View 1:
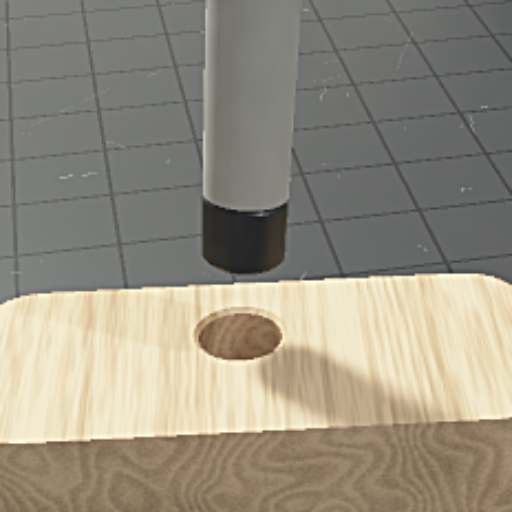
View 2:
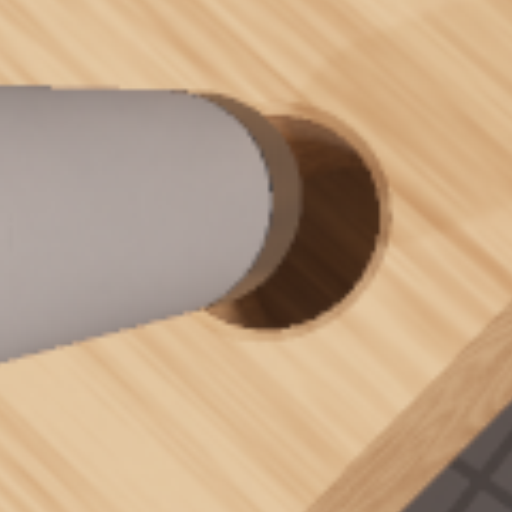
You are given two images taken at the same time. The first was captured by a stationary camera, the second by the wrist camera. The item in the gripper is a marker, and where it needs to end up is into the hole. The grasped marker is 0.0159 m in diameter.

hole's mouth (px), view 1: (240, 332)
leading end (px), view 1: (243, 258)
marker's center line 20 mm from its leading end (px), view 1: (247, 155)
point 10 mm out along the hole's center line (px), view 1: (237, 290)
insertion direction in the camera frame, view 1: [0.02, 0.72, 0.70]
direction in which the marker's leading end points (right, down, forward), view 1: [-0.06, 0.79, 0.61]
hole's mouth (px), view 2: (267, 221)
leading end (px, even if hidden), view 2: (194, 200)
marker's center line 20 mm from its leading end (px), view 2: (132, 207)
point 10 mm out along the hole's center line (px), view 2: (240, 207)
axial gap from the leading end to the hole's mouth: 17.7 mm
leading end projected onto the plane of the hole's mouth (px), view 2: (245, 225)
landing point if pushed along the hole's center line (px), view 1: (247, 335)
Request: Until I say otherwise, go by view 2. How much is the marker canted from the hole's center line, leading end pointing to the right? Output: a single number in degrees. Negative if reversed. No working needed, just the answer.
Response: -0.8
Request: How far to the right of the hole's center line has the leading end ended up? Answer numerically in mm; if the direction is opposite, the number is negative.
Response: -1.8
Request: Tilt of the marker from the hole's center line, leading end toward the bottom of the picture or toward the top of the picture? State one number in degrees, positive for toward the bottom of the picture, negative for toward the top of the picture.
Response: -7.8
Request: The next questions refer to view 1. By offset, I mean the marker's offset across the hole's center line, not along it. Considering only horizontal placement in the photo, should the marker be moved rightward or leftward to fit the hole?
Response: It should be moved leftward.
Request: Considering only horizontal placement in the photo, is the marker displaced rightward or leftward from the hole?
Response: It's displaced rightward.
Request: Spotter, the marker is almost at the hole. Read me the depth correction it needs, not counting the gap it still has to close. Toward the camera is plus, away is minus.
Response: -1.1 mm
